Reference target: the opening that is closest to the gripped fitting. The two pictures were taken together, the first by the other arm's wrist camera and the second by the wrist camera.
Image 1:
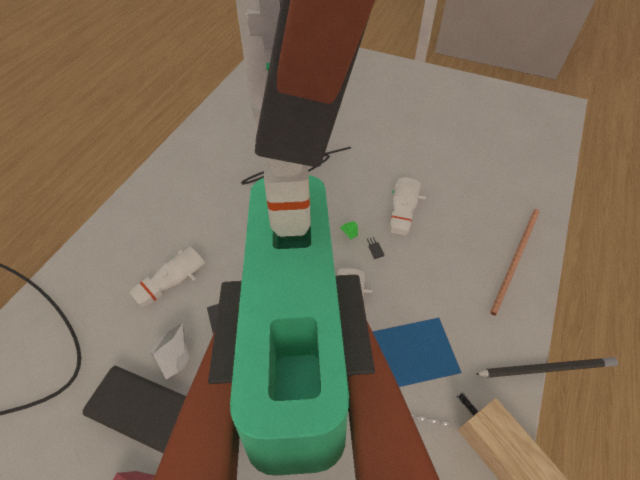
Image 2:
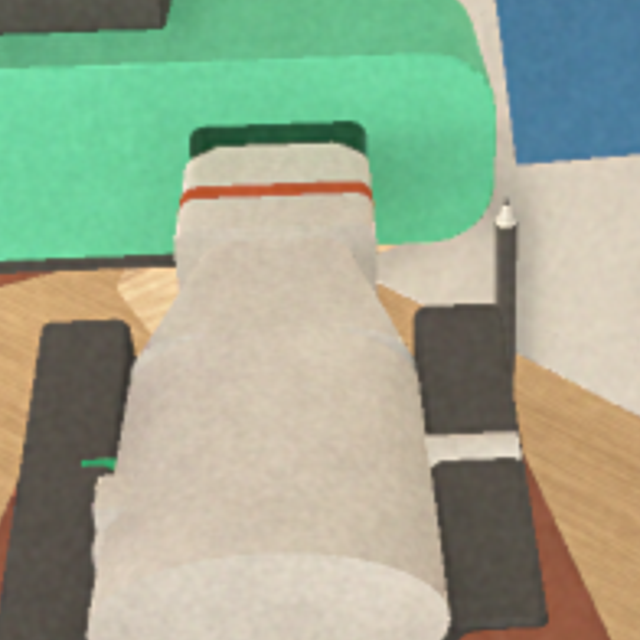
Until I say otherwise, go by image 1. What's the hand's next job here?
It's lined up and straight, so slide it straight in.
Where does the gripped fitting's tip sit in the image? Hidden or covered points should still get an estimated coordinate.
x=291, y=217
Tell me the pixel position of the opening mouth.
x=291, y=224
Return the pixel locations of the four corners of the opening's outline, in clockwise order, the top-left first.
x=273, y=203, x=309, y=201, x=312, y=247, x=272, y=249
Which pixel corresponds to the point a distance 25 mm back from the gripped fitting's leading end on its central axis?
x=285, y=151
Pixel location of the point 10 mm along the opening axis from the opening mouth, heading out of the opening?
x=289, y=200
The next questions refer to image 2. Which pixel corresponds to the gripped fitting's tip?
x=279, y=177
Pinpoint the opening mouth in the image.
x=279, y=167
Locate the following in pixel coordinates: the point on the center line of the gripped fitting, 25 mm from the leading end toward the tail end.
x=277, y=285
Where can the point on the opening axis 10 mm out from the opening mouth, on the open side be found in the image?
x=278, y=205
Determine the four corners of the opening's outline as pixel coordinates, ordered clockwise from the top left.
x=187, y=127, x=366, y=120, x=368, y=205, x=195, y=212
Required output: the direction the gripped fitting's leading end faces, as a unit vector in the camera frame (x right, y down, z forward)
[-0.05, -0.49, 0.87]
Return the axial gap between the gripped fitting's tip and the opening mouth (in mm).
2.9
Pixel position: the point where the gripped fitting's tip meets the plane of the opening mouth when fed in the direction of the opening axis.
x=279, y=167
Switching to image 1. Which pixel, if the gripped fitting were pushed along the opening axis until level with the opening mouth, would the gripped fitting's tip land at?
x=291, y=224
